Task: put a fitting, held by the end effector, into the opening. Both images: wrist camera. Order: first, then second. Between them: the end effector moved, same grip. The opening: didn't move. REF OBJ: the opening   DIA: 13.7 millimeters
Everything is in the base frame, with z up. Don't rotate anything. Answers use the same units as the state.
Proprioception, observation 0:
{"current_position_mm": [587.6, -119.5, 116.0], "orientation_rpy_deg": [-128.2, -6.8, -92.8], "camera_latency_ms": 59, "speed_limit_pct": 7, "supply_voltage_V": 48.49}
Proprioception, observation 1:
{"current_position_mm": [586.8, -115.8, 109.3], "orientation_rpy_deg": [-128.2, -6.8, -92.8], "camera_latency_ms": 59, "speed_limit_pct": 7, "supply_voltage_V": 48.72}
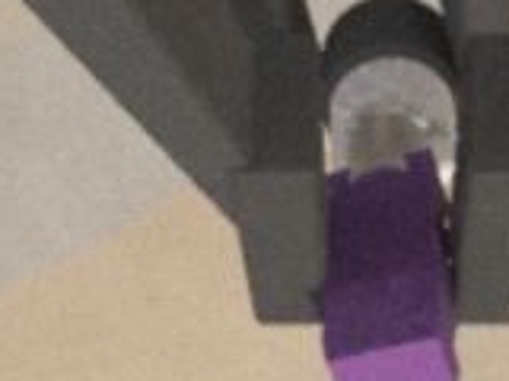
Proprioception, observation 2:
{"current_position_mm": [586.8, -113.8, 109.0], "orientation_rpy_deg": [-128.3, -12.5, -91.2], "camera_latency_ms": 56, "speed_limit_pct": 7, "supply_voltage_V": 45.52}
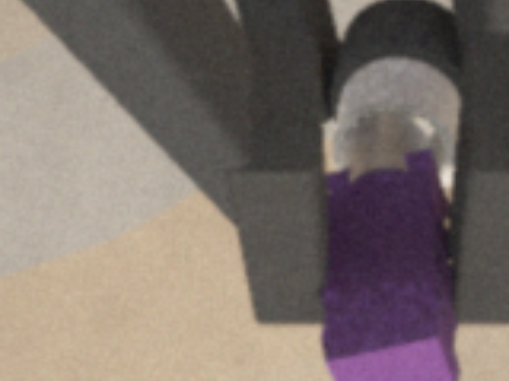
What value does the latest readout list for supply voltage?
45.52 V

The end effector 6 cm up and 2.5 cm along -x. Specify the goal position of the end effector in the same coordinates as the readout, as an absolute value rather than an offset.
[561.8, -113.8, 169.0]
